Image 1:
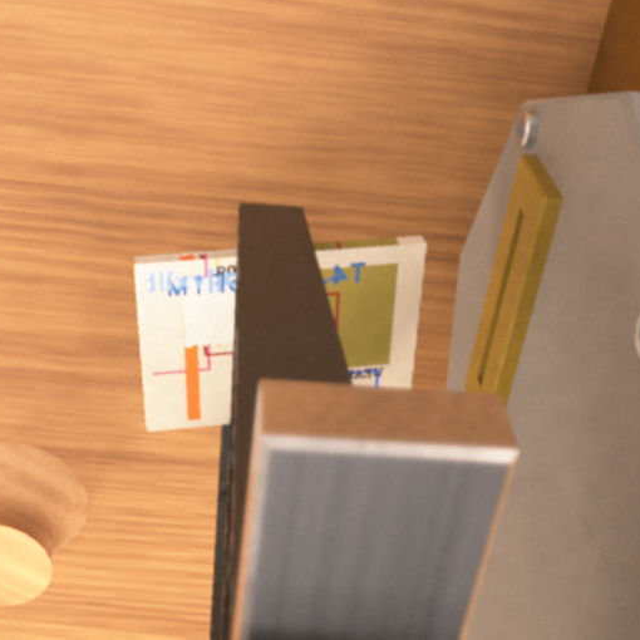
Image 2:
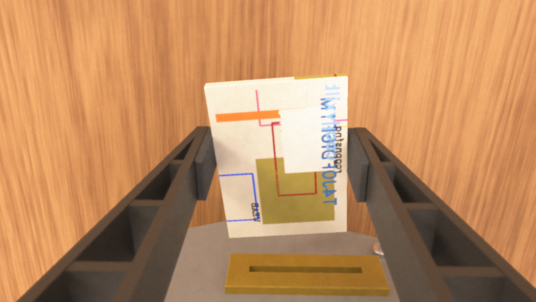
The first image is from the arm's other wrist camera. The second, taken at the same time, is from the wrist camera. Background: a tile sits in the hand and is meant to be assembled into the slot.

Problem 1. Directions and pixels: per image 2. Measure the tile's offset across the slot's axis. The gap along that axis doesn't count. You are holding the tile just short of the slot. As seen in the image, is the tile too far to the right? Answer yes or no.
No
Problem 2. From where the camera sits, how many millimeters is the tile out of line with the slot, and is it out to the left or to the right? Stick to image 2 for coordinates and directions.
6 mm, to the left
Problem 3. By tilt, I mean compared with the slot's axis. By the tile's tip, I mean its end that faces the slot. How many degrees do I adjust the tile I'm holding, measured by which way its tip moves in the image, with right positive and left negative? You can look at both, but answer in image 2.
-4°
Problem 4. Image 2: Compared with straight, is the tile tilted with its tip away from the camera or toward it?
It's tilted with its tip away from the camera.
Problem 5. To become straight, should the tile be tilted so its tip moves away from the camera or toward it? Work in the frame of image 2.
It should be tilted so its tip moves toward the camera.
